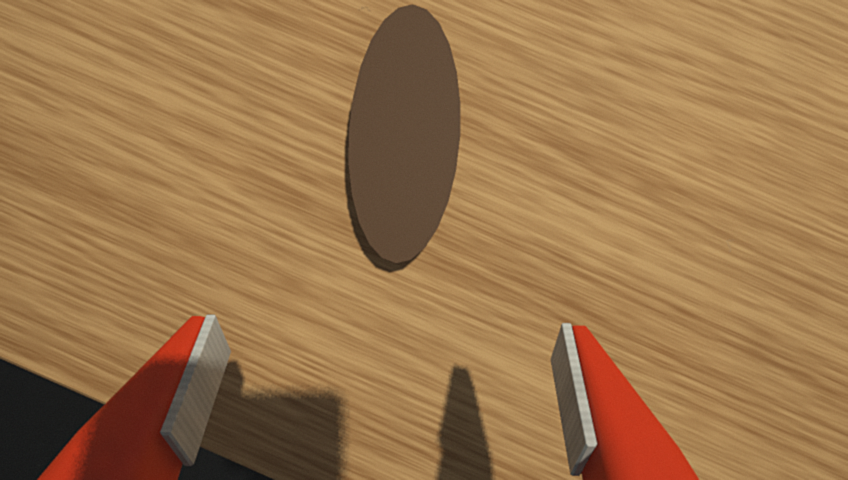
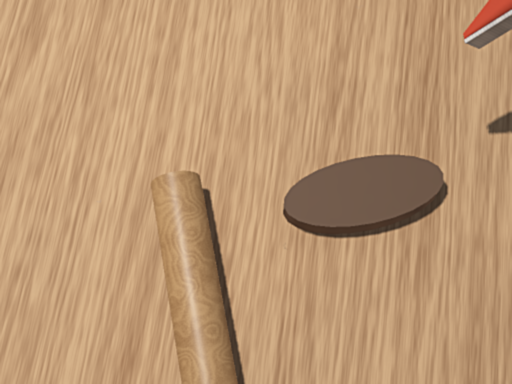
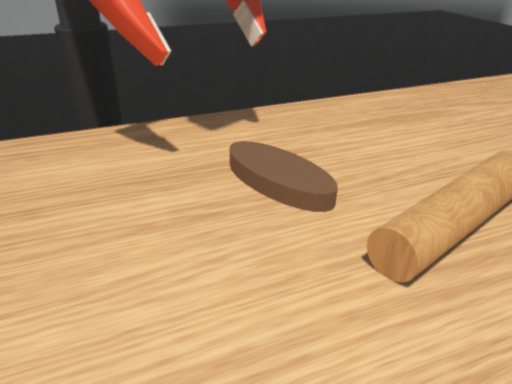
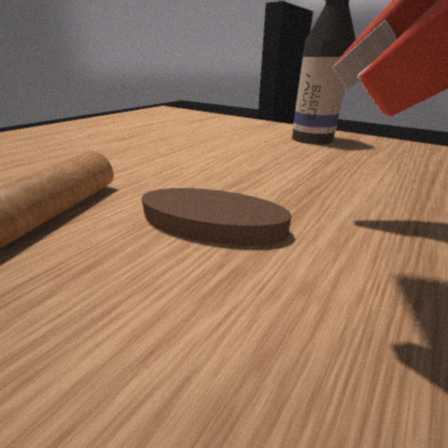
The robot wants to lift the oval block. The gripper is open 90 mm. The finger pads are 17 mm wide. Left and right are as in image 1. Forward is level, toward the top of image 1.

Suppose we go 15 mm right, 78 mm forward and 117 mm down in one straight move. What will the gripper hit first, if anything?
The table
